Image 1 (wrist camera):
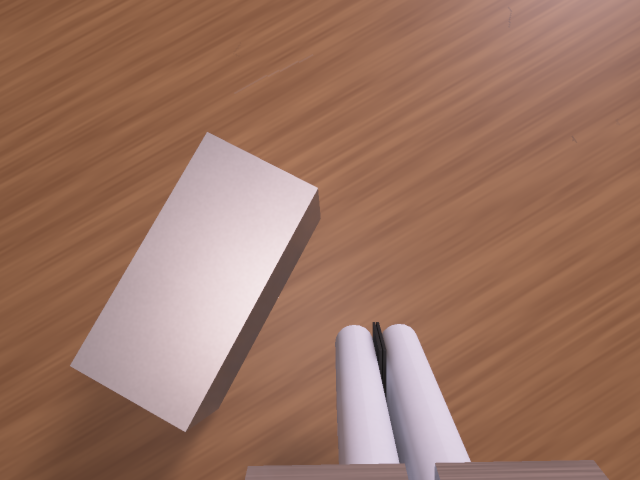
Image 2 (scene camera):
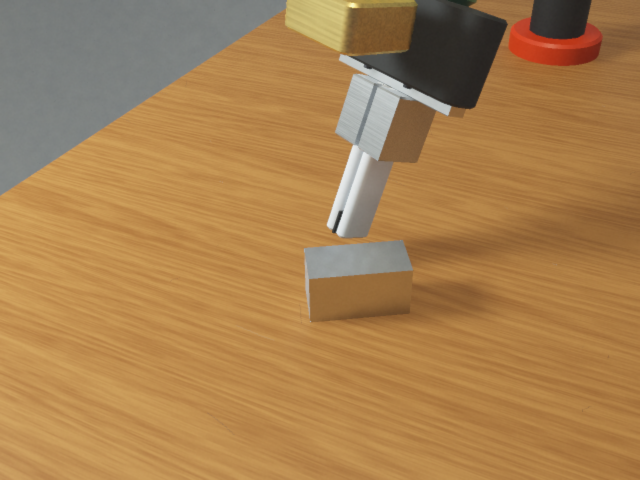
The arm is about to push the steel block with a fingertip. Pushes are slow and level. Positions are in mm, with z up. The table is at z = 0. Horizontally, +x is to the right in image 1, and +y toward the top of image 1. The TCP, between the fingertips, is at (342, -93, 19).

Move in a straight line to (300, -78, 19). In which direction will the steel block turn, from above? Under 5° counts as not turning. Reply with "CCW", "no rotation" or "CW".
CW
